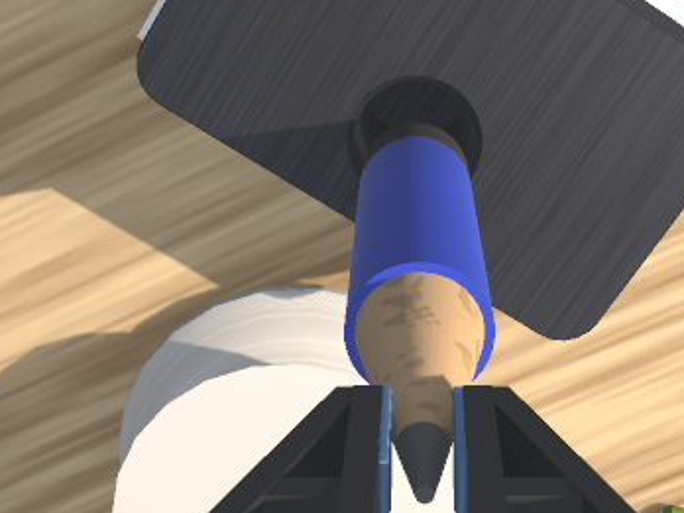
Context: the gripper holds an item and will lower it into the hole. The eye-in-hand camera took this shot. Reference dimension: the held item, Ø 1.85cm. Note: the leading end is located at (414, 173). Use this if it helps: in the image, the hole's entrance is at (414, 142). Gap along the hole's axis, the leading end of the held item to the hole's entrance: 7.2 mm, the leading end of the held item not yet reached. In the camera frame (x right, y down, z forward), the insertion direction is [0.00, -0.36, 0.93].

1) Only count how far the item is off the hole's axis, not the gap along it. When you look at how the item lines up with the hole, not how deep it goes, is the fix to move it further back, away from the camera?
No
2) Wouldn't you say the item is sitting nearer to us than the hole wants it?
No
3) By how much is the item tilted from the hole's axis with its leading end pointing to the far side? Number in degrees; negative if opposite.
+0.8
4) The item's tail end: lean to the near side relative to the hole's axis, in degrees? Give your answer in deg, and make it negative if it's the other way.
+0.8
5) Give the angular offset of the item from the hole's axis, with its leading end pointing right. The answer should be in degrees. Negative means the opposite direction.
-0.8
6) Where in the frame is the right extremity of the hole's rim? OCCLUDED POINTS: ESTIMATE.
(475, 143)
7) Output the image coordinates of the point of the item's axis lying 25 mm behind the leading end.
(416, 218)
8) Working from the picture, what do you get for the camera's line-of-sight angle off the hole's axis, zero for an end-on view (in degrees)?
15.3
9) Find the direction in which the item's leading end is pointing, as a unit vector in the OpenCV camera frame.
[-0.01, -0.35, 0.94]
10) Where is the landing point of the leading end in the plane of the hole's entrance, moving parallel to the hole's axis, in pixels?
(414, 162)
